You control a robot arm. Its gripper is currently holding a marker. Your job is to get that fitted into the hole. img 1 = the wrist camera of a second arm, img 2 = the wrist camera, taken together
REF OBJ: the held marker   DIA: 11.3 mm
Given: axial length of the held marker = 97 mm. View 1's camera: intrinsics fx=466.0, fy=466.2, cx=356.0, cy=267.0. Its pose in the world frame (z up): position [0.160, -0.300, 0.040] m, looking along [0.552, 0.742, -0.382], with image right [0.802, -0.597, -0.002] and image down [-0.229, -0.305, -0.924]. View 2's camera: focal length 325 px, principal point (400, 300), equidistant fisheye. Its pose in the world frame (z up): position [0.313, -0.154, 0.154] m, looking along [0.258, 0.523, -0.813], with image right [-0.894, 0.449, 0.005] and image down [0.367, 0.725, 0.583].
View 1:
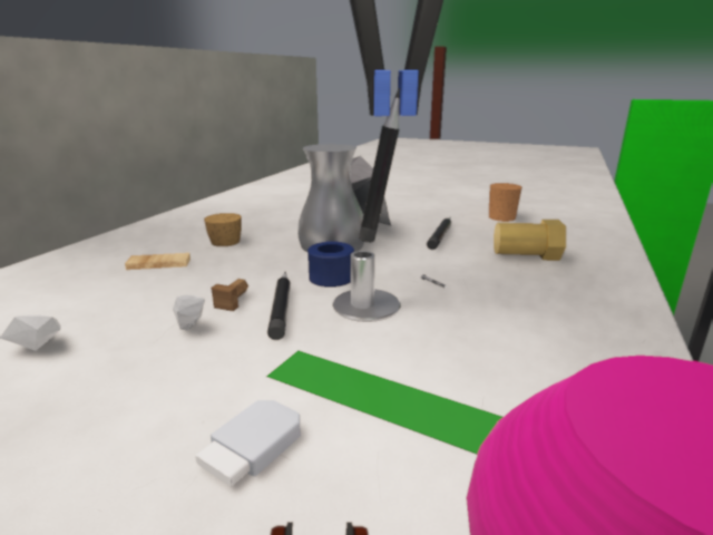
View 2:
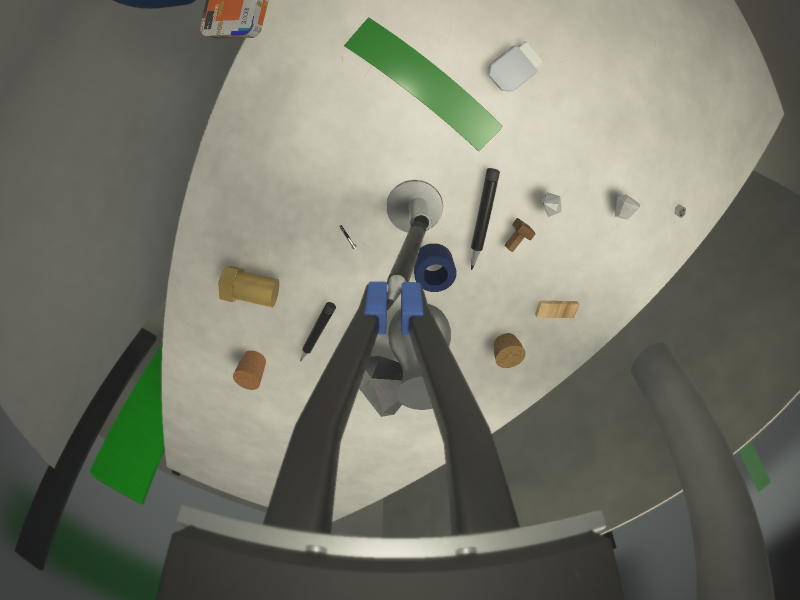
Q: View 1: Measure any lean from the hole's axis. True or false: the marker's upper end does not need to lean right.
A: true
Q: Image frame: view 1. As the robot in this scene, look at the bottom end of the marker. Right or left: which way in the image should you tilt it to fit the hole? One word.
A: right
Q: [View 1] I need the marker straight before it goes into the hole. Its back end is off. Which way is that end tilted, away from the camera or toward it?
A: Away from the camera.
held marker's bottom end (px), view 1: (366, 240)
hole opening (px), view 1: (362, 254)
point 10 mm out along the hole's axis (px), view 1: (363, 240)
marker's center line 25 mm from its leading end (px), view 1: (374, 204)
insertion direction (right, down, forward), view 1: [0.00, 0.92, 0.38]
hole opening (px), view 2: (420, 222)
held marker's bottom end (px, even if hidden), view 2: (418, 228)
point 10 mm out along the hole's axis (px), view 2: (421, 228)
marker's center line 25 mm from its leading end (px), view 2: (412, 242)
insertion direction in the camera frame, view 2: [0.00, -0.58, 0.81]
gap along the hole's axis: 10.3 mm
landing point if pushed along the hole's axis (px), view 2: (417, 222)
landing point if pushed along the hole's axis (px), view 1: (366, 254)
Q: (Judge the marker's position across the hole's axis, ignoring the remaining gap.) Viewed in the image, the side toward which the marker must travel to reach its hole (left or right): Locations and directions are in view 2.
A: Right
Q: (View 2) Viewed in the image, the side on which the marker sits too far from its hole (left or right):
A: Left
